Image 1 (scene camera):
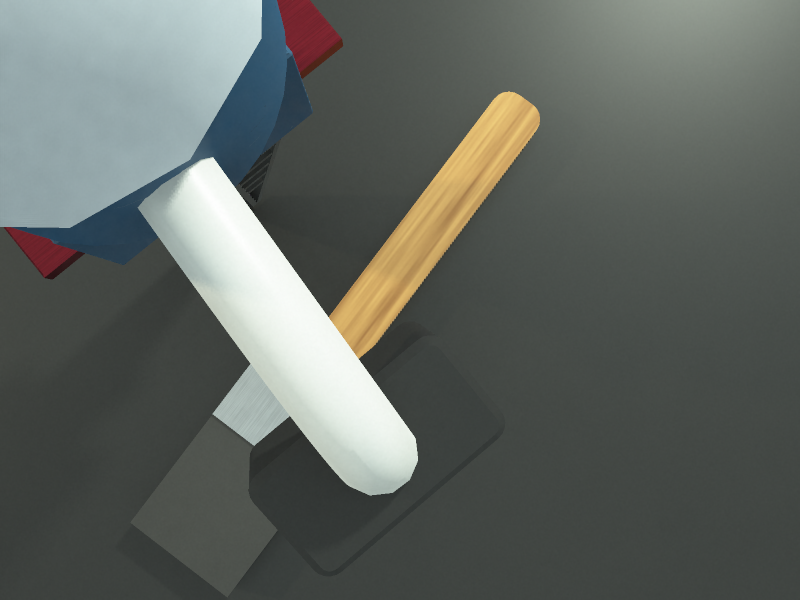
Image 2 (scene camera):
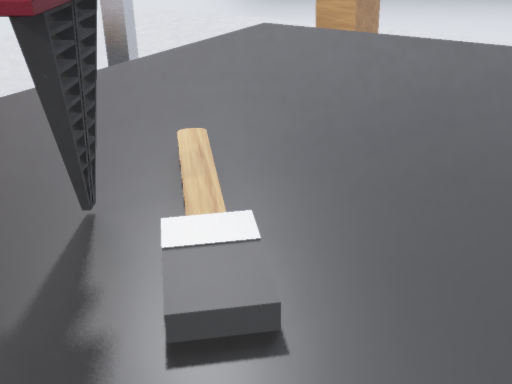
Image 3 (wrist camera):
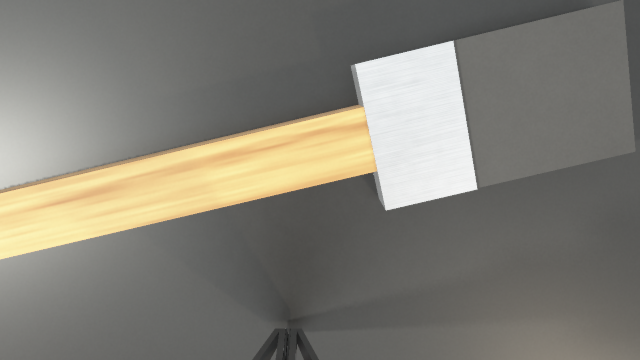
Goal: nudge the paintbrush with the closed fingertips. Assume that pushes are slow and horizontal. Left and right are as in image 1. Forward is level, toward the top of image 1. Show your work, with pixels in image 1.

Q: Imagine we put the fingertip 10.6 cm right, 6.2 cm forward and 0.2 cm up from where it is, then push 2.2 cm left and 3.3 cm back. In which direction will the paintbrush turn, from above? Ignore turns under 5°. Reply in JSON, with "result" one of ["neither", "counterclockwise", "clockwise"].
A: Center of mass: [323, 369]
Path: [552, 25] to [490, 119]
The line of the push goes through the center of mass.
That leaves almost no lever to turn it.
Answer: {"result": "neither"}
